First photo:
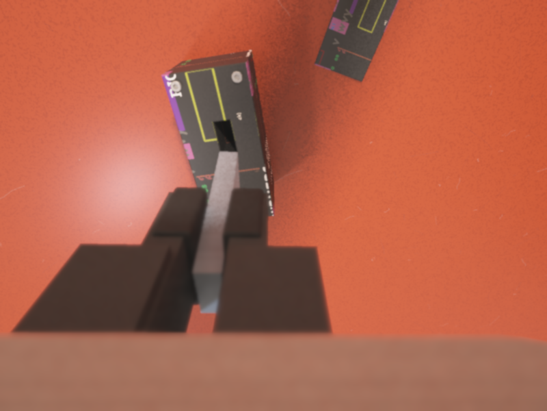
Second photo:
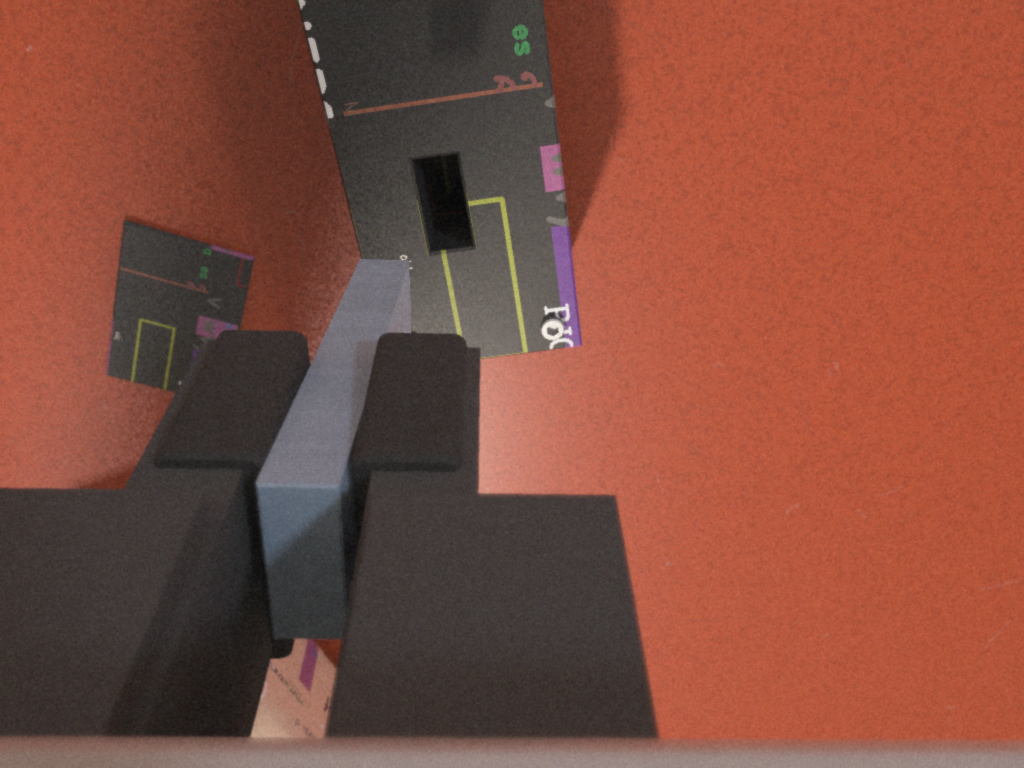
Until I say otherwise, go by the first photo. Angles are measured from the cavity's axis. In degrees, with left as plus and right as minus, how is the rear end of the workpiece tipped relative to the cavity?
-3°
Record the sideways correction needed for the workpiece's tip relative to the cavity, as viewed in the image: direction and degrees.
Right, 3°
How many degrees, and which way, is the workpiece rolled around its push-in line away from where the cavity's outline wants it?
10° clockwise.
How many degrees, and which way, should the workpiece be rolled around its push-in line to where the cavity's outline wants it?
10° counterclockwise.
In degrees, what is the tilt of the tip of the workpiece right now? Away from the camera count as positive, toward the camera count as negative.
-6°
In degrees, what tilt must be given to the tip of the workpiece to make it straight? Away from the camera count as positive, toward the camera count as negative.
+6°
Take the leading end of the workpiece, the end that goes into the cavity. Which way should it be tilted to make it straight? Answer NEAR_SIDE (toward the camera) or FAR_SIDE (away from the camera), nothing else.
FAR_SIDE
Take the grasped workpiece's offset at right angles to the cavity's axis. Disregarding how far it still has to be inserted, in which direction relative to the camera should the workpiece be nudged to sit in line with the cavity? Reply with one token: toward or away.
away
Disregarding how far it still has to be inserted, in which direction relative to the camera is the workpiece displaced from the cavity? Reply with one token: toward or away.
toward
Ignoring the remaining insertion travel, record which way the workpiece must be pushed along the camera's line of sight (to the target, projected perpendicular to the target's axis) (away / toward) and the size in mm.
Away, 4 mm
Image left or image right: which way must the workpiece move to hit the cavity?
Image left
